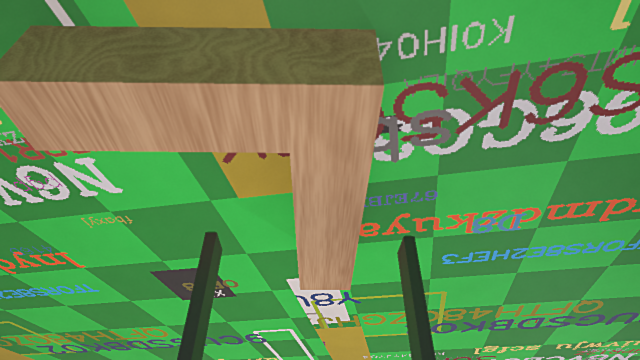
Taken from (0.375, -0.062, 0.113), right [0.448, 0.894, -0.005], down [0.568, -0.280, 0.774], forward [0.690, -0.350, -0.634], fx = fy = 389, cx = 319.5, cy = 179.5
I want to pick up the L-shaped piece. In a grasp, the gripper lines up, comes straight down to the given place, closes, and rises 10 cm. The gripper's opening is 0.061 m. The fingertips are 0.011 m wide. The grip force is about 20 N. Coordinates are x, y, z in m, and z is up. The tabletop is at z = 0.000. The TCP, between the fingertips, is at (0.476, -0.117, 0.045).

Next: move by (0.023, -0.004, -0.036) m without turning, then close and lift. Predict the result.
It's held firmly, and lifts cleanly.

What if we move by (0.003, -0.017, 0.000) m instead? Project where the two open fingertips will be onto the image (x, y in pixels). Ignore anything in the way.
(188, 253) and (357, 257)

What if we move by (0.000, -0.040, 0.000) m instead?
(134, 263) and (297, 266)

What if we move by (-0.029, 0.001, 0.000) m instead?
(158, 190) and (371, 195)

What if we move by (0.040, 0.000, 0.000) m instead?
(282, 284) and (429, 287)

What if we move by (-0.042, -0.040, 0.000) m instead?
(25, 203) and (230, 208)

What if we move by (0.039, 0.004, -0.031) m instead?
(291, 216) and (425, 219)
